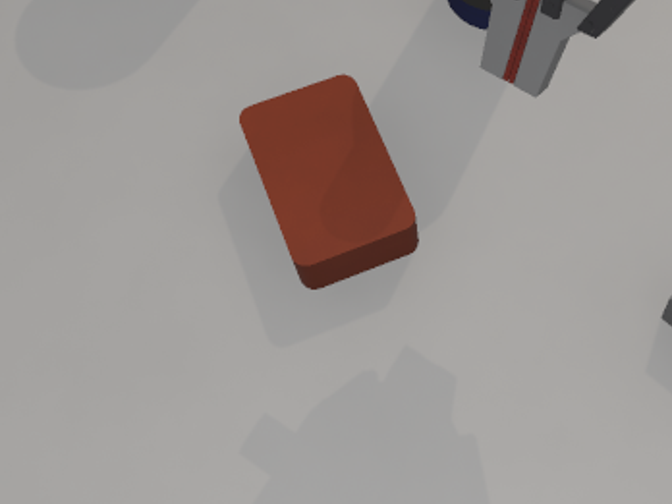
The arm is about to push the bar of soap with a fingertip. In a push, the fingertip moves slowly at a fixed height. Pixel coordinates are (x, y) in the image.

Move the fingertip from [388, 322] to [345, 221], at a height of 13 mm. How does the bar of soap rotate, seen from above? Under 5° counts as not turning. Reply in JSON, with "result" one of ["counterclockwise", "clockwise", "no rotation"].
{"result": "no rotation"}
